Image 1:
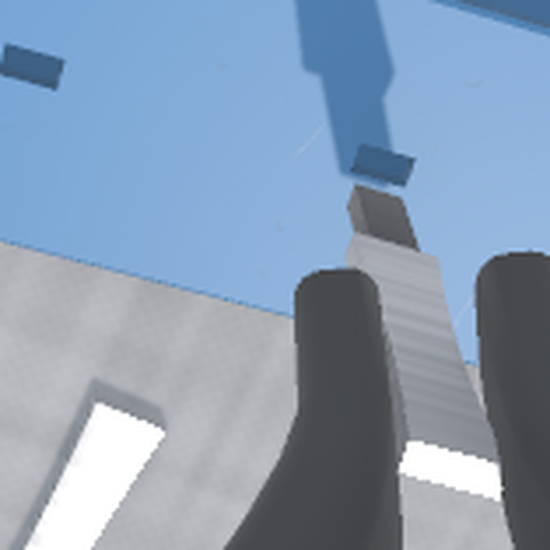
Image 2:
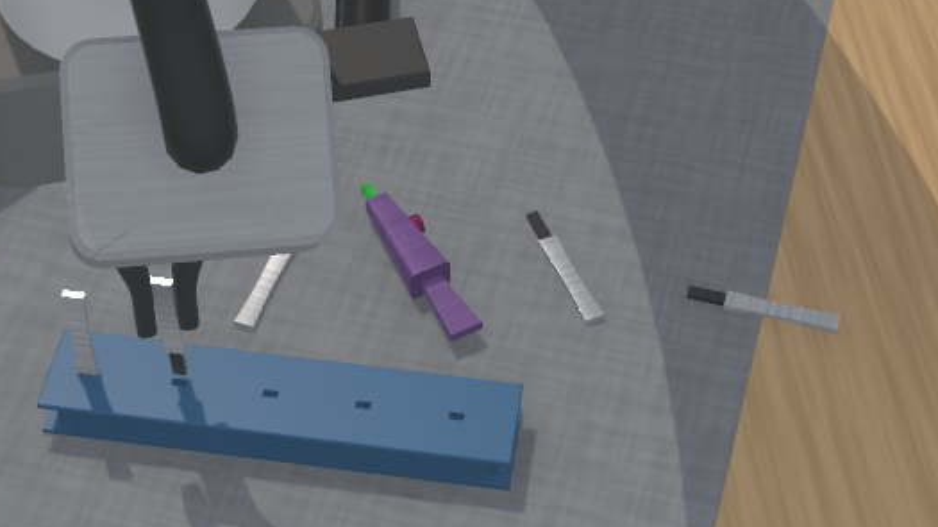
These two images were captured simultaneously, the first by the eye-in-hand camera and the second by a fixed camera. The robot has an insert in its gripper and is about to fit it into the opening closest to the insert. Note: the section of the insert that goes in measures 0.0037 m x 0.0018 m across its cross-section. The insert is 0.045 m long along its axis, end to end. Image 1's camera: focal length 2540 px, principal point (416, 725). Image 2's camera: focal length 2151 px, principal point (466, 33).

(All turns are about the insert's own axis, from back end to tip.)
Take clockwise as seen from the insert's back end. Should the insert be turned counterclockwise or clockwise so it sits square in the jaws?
Counterclockwise
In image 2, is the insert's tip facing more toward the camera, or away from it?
Away
